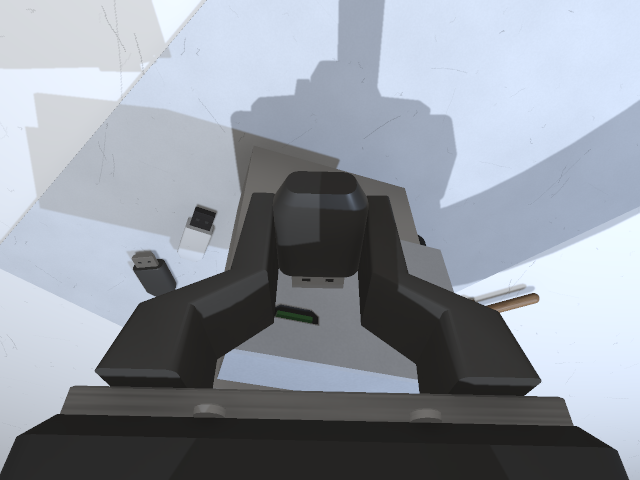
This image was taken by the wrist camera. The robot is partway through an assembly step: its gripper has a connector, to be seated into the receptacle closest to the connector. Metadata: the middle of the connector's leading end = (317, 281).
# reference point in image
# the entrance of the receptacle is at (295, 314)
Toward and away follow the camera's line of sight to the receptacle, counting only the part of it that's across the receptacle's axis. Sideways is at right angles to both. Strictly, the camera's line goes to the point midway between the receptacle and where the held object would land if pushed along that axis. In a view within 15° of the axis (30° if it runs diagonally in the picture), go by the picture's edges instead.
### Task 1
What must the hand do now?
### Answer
Swing the connector's tail end 13 deg right and 14 deg to the far side, pivoting on its leading end. Shift the connector 1 mm left. Then push it straight in.

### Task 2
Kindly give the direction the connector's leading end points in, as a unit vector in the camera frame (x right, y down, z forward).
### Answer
[-0.02, 0.63, 0.78]

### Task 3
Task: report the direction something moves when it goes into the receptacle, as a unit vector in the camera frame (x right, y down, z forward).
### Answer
[-0.32, 0.69, 0.65]

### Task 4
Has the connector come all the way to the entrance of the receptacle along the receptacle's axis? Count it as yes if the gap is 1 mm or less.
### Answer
No

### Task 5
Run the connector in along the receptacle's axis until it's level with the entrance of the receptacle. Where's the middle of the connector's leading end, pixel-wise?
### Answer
(300, 315)
